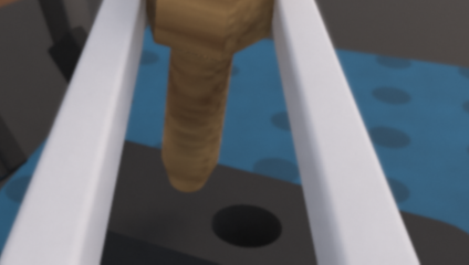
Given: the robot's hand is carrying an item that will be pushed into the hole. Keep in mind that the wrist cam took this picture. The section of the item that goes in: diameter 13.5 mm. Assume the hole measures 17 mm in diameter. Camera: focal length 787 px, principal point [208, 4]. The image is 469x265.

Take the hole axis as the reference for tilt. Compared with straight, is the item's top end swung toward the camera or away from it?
The top end is swung toward the camera.
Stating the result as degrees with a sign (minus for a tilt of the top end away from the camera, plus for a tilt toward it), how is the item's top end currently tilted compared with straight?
+16°
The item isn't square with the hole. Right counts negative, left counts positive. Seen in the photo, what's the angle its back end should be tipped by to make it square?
3°
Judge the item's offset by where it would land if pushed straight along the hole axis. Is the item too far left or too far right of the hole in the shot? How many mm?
Left, 14.9 mm
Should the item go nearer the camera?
Yes
